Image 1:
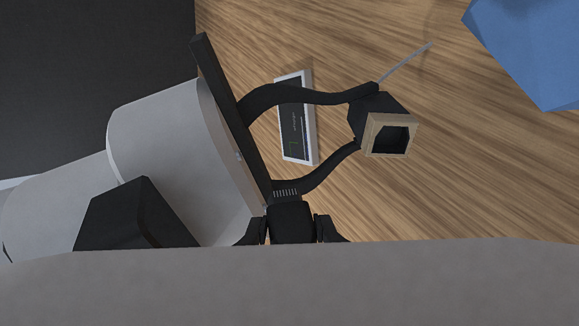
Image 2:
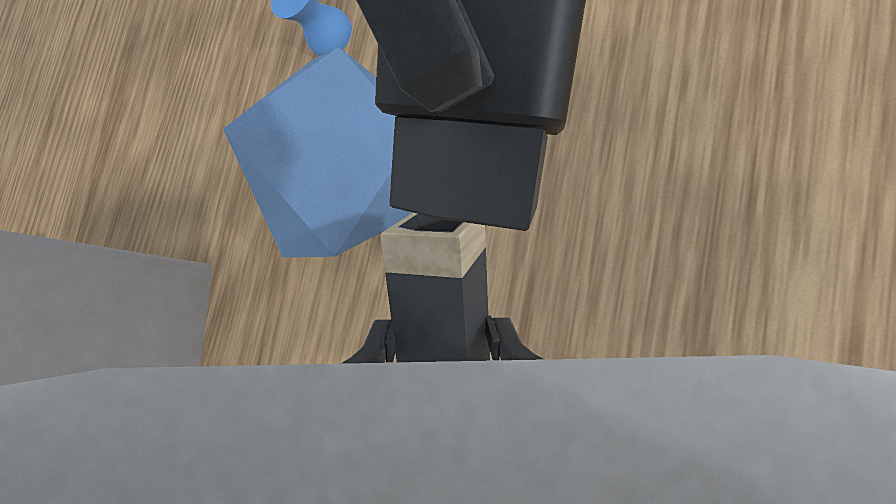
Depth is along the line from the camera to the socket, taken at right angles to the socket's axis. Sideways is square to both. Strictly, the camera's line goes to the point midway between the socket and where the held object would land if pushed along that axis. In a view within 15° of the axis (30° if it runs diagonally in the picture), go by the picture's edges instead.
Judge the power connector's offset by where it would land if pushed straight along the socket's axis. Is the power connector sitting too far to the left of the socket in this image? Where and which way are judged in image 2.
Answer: No
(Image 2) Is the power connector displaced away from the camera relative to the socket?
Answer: No
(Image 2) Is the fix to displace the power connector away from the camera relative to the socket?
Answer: Yes
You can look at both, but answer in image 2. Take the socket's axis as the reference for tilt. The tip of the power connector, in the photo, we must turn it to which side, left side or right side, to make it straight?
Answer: right
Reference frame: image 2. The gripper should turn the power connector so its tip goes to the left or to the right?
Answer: So the tip goes to the right.
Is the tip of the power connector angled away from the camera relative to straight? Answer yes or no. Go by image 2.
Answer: no
